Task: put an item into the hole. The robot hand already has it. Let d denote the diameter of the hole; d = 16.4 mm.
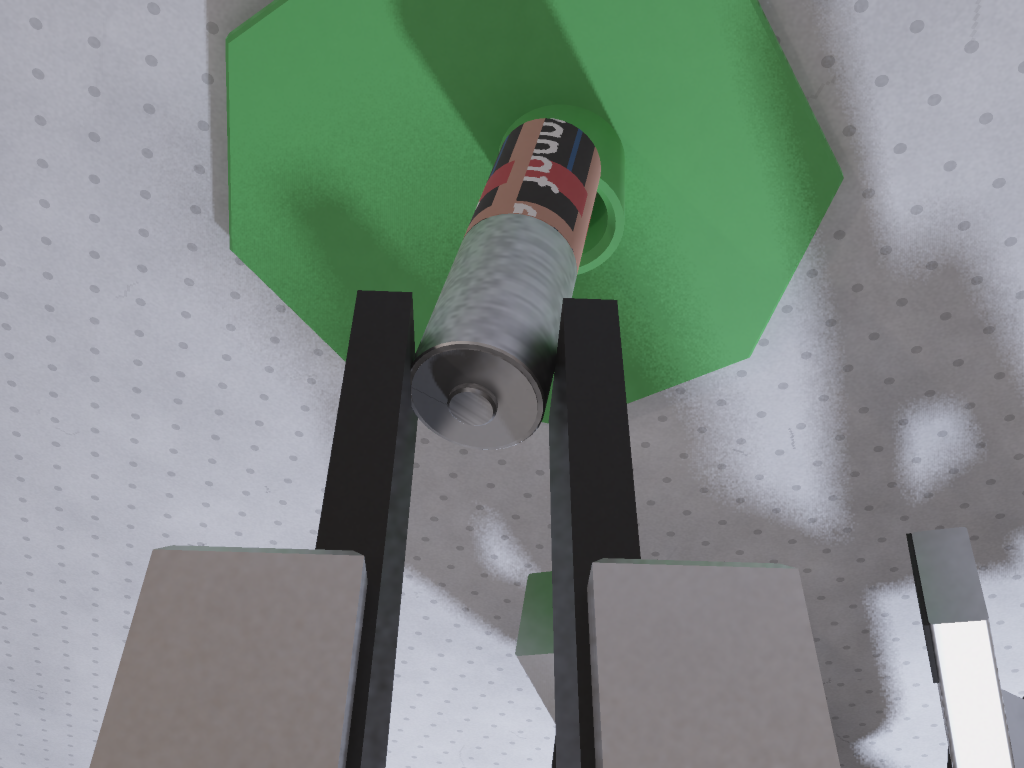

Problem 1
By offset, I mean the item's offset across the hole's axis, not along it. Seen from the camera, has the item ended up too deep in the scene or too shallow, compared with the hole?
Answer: Too shallow
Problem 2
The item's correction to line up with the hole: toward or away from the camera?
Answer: Away
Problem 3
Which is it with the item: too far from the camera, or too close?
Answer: Too close to the camera, 16.1 mm.
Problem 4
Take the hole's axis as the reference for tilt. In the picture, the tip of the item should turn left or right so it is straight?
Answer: left
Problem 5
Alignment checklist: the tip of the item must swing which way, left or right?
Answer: left
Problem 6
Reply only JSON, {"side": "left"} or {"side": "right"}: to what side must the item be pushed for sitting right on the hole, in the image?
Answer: {"side": "right"}
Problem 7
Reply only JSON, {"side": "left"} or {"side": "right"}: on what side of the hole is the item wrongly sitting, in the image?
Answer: {"side": "left"}
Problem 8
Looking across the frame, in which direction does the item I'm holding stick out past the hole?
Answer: To the left.
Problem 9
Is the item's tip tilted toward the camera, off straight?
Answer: No.
